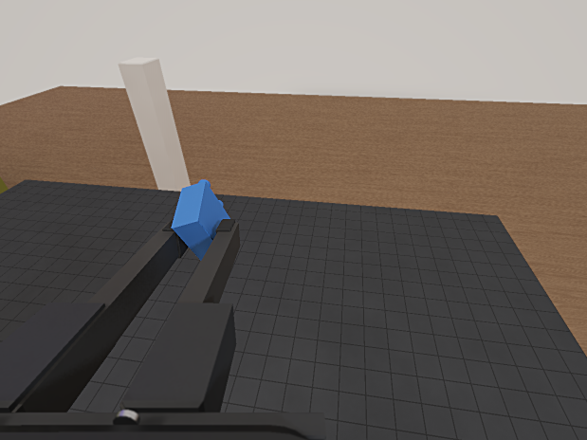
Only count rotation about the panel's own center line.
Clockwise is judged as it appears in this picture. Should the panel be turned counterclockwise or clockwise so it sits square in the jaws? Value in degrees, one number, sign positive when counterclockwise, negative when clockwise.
-17
